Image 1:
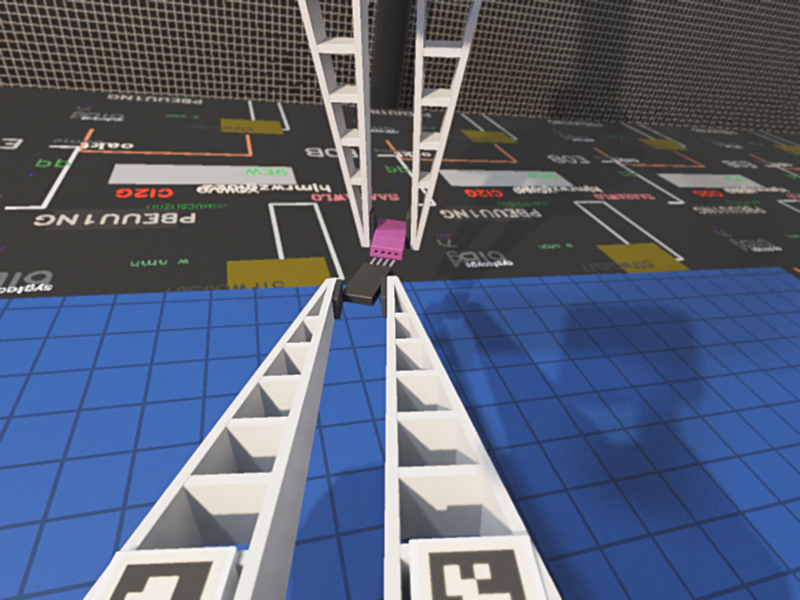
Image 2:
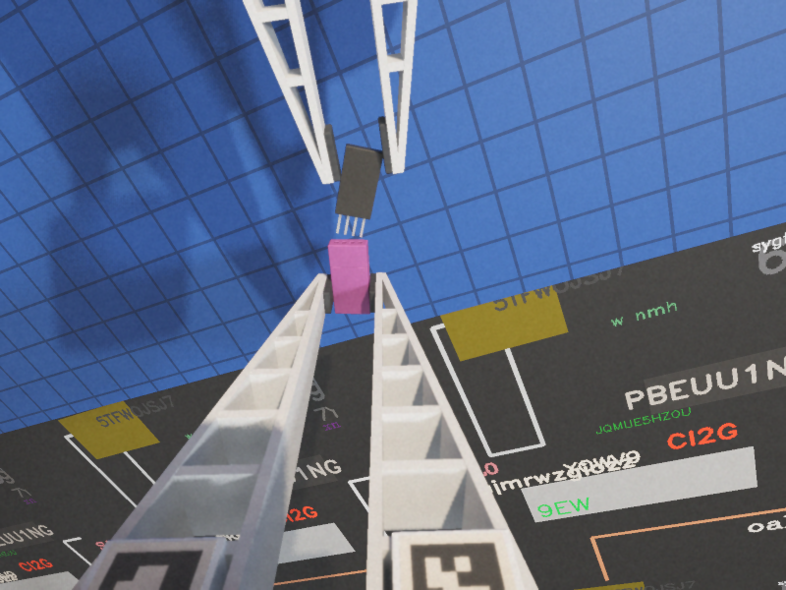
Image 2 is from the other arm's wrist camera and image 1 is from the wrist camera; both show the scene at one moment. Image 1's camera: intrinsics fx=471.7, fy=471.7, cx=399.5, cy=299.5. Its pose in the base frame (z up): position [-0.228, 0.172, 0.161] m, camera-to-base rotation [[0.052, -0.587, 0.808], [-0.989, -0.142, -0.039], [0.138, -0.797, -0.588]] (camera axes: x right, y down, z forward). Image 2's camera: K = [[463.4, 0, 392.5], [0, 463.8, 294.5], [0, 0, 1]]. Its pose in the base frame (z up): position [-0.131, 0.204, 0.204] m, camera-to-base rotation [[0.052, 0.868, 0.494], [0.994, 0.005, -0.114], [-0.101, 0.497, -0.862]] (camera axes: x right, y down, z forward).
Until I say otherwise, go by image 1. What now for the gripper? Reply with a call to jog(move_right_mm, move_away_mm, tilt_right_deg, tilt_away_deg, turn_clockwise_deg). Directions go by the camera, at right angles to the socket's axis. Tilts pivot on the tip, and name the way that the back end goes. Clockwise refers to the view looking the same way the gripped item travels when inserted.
jog(0.0, -1.8, 13, -6, 9)
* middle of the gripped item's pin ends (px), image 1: x=384, y=259
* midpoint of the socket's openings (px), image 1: x=386, y=253
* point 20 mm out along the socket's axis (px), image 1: x=380, y=279
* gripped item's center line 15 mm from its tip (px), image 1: x=370, y=280
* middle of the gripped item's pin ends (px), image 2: x=349, y=234
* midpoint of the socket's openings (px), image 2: x=347, y=242
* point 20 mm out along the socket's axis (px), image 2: x=343, y=181
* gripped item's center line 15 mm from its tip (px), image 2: x=357, y=190
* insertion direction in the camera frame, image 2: [0.02, 0.84, 0.55]
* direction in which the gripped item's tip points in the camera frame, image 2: [-0.21, 0.85, 0.48]
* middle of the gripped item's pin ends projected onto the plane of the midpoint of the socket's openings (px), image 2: x=349, y=239
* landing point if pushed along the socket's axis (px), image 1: x=385, y=257
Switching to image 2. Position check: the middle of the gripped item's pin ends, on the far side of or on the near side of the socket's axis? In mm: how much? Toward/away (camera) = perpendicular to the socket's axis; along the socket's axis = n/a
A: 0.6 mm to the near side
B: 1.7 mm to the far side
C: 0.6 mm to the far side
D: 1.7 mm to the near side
B
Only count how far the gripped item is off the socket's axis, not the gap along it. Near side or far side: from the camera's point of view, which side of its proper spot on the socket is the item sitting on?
Far side
